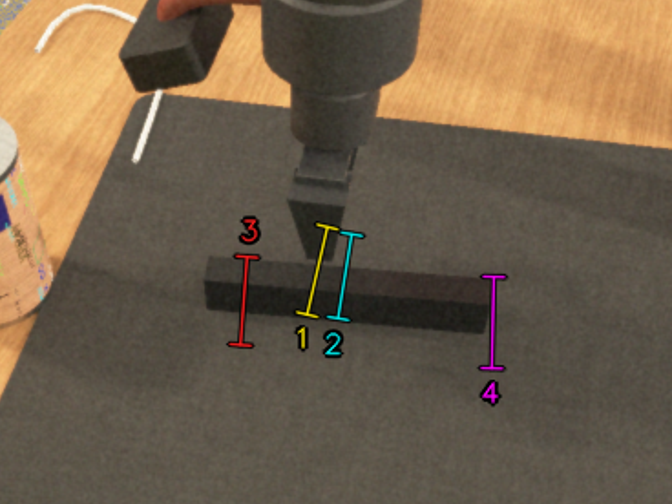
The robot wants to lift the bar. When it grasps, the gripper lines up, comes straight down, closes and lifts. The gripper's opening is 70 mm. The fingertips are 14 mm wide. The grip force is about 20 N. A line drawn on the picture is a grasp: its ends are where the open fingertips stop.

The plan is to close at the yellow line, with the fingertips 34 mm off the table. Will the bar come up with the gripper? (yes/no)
no
